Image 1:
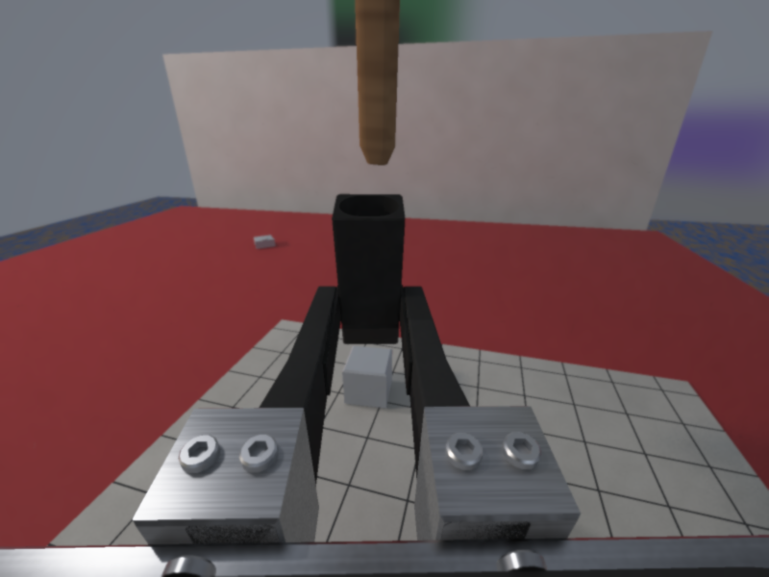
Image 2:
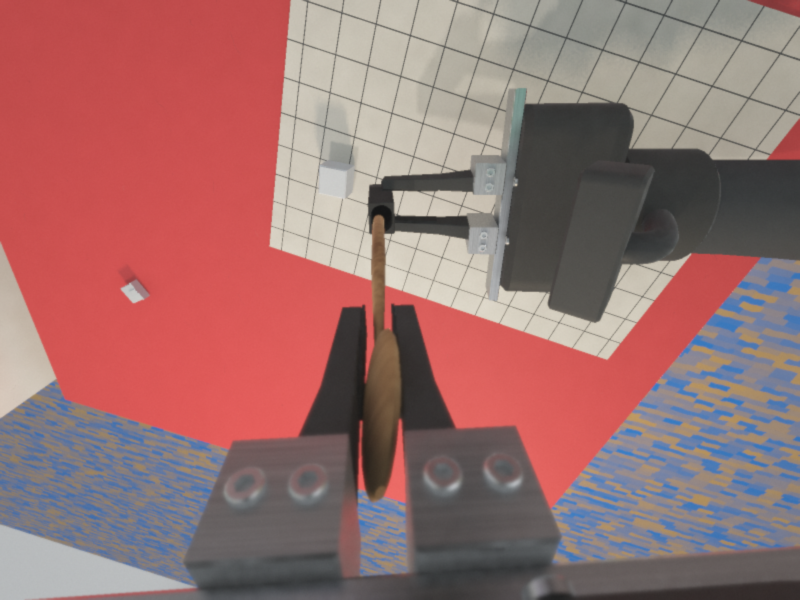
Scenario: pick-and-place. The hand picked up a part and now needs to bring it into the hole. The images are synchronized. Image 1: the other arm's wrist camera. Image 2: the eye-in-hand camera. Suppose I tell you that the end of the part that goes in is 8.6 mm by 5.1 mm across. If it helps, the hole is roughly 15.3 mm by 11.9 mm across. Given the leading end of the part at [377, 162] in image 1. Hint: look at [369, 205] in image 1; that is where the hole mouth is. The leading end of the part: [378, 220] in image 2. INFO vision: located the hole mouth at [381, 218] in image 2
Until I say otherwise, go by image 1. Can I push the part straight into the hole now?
No. Roll the part 15° counterclockwise, as seen from its rear end. Then push it straight in.
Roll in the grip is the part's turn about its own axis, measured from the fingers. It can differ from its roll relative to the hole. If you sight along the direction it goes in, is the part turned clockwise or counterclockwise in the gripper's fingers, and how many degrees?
Clockwise, 15 degrees
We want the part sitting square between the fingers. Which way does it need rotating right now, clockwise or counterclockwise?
It needs rotating counterclockwise, by 15°.
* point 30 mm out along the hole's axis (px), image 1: [366, 69]
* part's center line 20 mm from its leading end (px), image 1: [377, 66]
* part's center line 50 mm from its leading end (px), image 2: [378, 259]
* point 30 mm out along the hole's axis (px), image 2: [382, 237]
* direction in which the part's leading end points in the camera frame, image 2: [-0.05, -0.50, 0.87]
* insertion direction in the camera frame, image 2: [-0.05, -0.50, 0.87]
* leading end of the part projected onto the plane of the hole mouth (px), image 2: [377, 215]
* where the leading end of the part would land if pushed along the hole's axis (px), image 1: [377, 202]
